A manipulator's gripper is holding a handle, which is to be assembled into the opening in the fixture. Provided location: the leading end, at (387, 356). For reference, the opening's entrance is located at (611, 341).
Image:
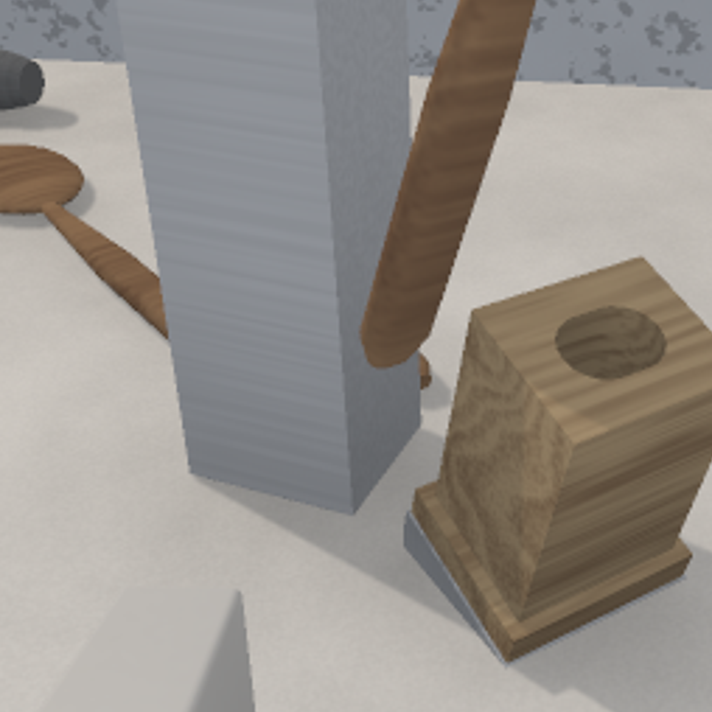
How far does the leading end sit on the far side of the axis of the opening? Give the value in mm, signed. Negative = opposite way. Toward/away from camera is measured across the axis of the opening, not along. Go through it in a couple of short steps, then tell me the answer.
Leading end at (387, 356), opening at (611, 341)
Gap along the axis ≈ 2.5 mm
Pushed straight in, it lands at (385, 372)
Its miss has a component of 80.1 px to the near side
Scale that way ≈ 6.37 px/mm
Offset = 80.1 / 6.37 = 12.6 mm
So: -12.6
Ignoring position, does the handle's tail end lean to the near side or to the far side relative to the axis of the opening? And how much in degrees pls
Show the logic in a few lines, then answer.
If it were straight, the handle would be seen about 43° from end-on
It's seen about 44° from end-on
Its tail end leans 44 - 43 = 1° to the far side, so its leading end points to the near side
So: far side, 1°
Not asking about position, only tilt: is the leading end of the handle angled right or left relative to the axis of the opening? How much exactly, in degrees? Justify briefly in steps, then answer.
Leading end at (387, 356)
30 mm back along its center line: (455, 138)
If it were straight, that would be at (418, 132)
The difference has a component of 37.1 px right
At about 11.0 px/mm, that's 37.1 / 11.0 = 3.4 mm
Its tail end leans asin(3.4 / 30) = 7° that way, so its leading end points left
So: left, 7°
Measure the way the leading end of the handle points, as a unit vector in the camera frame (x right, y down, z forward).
[-0.29, 0.71, 0.65]
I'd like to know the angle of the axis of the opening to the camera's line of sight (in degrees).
46°
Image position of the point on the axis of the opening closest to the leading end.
(616, 327)
